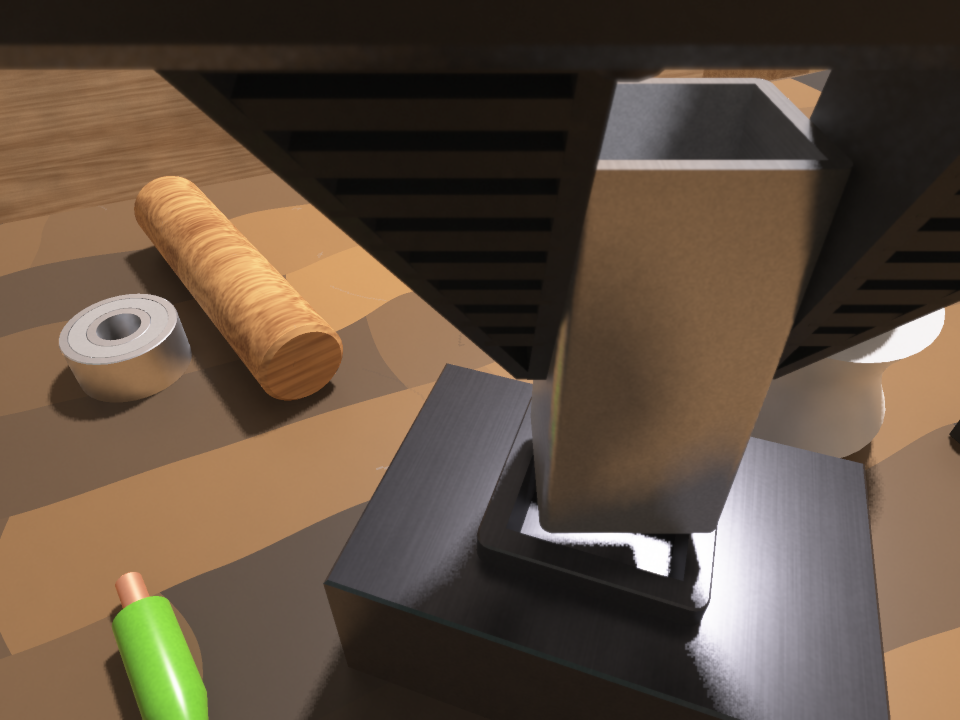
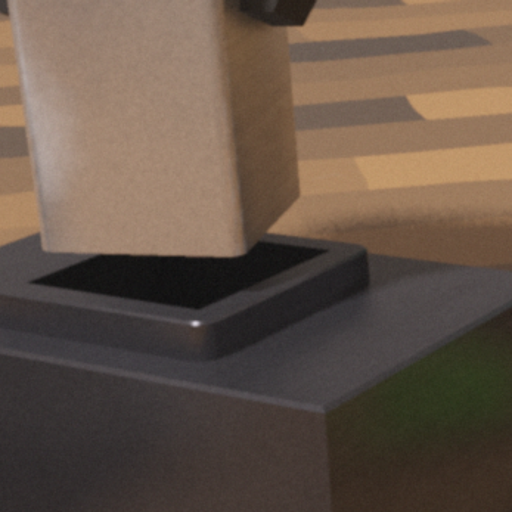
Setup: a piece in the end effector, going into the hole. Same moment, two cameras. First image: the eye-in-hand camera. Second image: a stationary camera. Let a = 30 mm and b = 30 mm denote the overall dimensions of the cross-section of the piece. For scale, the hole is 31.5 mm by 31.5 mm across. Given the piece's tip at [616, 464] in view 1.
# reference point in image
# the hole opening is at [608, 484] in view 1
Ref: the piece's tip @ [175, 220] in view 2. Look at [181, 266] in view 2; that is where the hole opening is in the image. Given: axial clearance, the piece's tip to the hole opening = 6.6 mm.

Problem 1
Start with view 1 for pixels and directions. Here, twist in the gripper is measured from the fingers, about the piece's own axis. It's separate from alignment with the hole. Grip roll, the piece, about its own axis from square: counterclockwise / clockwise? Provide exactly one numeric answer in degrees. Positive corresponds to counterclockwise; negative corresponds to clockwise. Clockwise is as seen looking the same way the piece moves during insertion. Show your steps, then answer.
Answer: Across its bottom, its midline runs from [534, 464] to [697, 464]
Square in the fingers, that would run from [534, 464] to [697, 464]
So it's rolled about 0°
So: 0
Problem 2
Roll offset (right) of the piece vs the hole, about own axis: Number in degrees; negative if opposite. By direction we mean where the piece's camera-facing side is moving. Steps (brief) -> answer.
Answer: Across its bottom, its midline runs from [534, 464] to [697, 464]
Matched to the hole, that would run from [537, 445] to [699, 485]
So it's rolled about 19° right
So: 19
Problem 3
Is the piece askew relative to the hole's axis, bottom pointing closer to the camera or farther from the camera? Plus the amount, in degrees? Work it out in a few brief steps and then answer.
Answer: Bottom at [616, 464]
50 mm back along its center line: [664, 220]
If it were straight, that would be at [670, 229]
The difference has a component of 7.7 px farther from the camera
At about 3.82 px/mm, that's 7.7 / 3.82 = 2.0 mm
Its back end leans asin(2.0 / 50) = 2° that way, so its bottom points closer to the camera
So: closer, 2 deg
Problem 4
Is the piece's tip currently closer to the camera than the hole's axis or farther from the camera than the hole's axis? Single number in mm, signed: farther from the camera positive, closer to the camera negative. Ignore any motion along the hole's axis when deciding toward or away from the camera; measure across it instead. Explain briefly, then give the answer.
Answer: View 1: bottom at [616, 464], hole at [608, 484]
View 2: bottom at [175, 220], hole at [181, 266]
Let g be the gap along the axis, d the offset away from view 1's camera, and s the offset to the right in view 1
s ≈ 0.5 mm
In view 1 it looks 3.8 mm out along the axis: 0.62 g + 0.79 d = 3.8
In view 2 it looks 6.6 mm out along the axis: 0.96 g - 0.21 d + 0.17 s = 6.6
Solving: g = 6.7 mm, d = -0.4 mm
So: -0.4
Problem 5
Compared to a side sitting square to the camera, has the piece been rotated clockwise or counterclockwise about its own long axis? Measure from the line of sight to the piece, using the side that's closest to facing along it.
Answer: counterclockwise
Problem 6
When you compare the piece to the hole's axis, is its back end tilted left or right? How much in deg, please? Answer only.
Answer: left, 1 deg
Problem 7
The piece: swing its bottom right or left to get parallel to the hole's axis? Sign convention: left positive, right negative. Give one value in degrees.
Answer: 1
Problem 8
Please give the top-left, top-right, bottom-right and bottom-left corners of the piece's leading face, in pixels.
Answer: [529, 407], [678, 407], [719, 533], [540, 533]
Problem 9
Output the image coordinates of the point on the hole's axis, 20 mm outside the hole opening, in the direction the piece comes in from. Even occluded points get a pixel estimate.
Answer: [624, 413]
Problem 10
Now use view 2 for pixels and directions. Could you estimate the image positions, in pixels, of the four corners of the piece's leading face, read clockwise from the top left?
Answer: [37, 251], [116, 189], [304, 192], [242, 257]
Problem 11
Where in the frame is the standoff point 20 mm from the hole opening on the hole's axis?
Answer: [167, 130]
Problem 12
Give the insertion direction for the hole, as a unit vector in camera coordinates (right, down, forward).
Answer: [0.05, 0.93, 0.37]
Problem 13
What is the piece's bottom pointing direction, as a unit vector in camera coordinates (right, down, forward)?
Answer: [0.05, 0.91, 0.42]
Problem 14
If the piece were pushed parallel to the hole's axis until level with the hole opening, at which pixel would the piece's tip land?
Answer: [180, 265]
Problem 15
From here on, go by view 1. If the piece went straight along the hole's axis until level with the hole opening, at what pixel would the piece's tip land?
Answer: [610, 486]
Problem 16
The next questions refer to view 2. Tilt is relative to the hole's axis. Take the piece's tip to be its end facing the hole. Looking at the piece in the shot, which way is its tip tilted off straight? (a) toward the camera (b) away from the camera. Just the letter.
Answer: b
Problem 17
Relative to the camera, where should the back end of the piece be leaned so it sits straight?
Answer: Away from the camera
